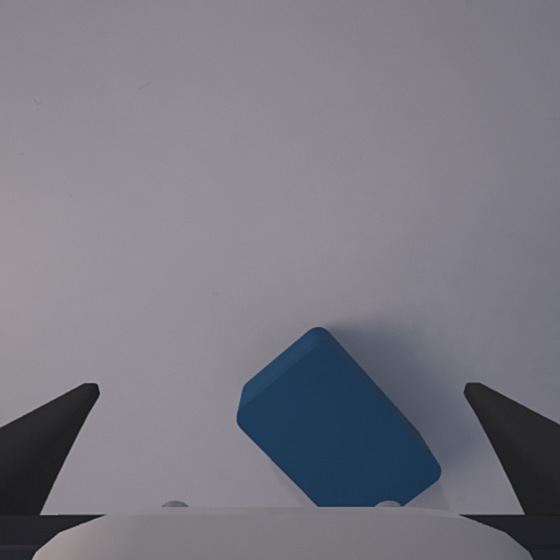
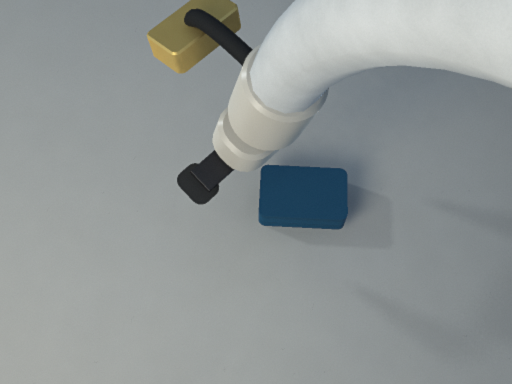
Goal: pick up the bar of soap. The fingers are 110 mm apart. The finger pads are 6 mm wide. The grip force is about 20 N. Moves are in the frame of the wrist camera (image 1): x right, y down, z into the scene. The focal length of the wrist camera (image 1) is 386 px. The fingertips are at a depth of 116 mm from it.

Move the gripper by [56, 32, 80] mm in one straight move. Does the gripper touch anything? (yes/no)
yes

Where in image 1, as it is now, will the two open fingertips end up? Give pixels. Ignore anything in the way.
[282, 408] and [499, 408]

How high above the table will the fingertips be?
6 mm
